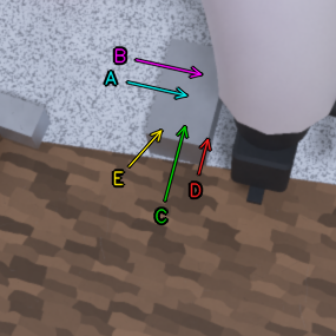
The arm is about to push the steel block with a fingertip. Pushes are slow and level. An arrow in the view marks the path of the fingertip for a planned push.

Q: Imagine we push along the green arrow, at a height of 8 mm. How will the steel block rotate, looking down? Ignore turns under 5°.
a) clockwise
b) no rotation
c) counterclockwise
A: b
